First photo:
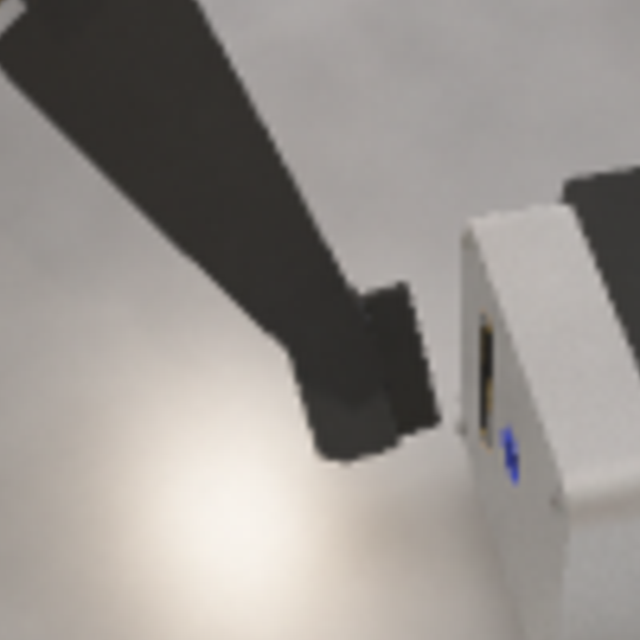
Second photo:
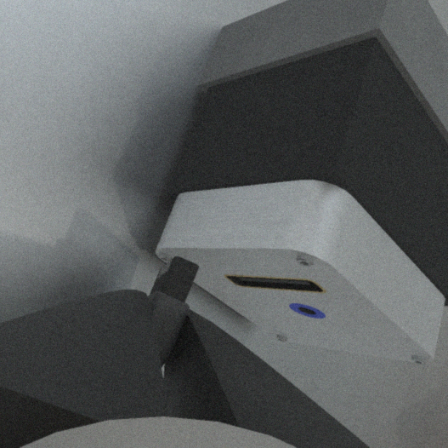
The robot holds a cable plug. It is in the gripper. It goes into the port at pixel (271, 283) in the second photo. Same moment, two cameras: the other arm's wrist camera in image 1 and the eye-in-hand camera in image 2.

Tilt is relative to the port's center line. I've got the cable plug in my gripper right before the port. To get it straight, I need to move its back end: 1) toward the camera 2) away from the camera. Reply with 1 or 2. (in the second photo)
1
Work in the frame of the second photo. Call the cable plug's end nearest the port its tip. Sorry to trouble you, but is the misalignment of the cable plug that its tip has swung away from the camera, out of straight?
No
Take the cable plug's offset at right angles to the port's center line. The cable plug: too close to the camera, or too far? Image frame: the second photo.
Too close
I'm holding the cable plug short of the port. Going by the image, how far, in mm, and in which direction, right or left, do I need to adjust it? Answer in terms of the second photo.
28.0 mm, right
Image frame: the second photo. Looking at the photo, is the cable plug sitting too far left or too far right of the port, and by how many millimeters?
Too far left, 28.0 mm
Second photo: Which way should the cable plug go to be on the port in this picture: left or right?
right
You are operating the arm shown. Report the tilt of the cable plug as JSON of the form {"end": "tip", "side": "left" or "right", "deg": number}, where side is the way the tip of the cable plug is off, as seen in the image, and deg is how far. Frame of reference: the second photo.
{"end": "tip", "side": "right", "deg": 2}
